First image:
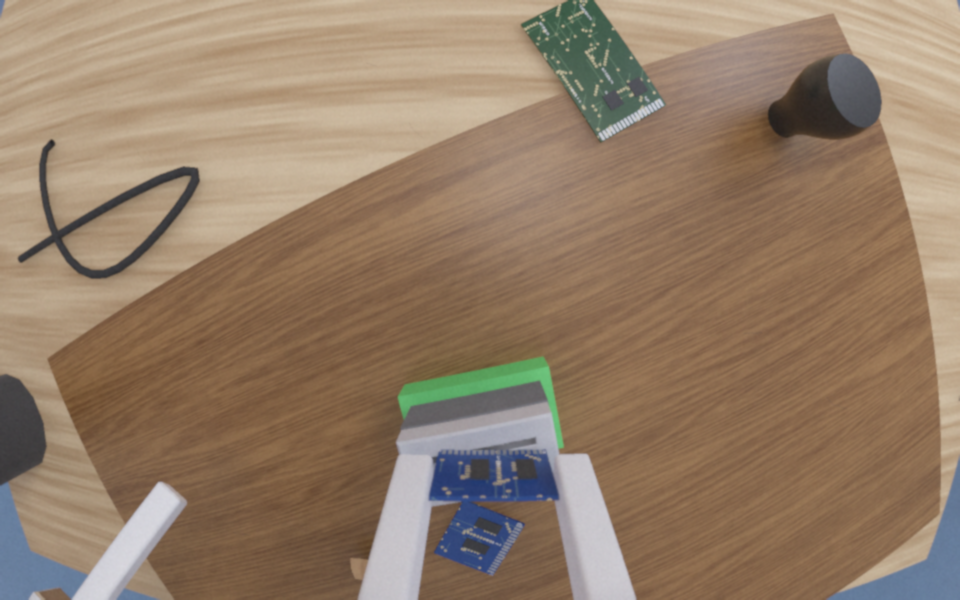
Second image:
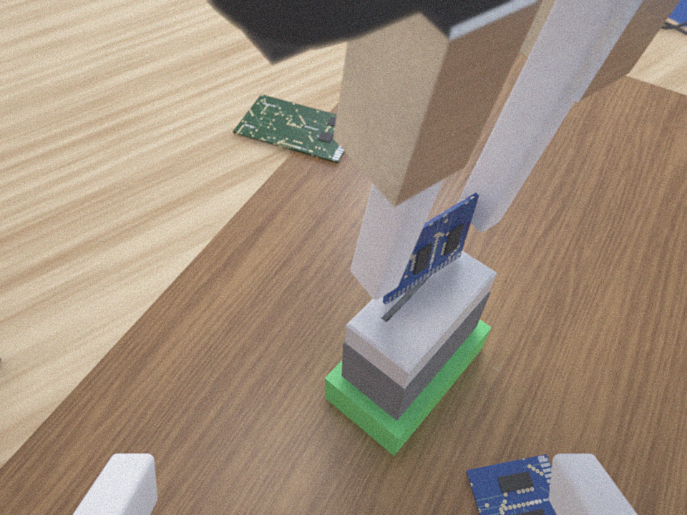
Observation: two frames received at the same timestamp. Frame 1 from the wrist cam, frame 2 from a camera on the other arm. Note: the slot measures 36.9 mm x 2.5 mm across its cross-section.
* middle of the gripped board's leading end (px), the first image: (492, 451)
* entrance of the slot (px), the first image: (482, 451)
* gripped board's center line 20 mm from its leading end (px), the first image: (493, 478)
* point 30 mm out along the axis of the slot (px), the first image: (482, 493)
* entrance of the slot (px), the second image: (416, 286)
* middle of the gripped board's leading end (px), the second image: (422, 279)
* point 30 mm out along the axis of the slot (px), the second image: (427, 233)
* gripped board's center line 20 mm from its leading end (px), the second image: (430, 244)
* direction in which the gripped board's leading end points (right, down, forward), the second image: [-0.02, 0.60, 0.80]
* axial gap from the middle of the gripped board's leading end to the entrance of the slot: 1.3 mm
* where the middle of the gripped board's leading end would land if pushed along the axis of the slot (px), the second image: (422, 281)
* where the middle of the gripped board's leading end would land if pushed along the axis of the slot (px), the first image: (492, 450)
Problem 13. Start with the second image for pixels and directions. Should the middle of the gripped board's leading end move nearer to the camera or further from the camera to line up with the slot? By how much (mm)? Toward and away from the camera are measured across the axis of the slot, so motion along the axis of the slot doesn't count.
3.0 mm nearer
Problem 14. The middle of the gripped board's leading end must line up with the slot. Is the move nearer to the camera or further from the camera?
nearer
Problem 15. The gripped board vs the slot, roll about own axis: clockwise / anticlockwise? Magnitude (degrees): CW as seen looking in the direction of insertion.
12 degrees clockwise
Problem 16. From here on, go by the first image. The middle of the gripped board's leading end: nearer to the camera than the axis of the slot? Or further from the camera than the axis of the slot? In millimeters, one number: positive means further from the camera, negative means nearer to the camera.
-0.5
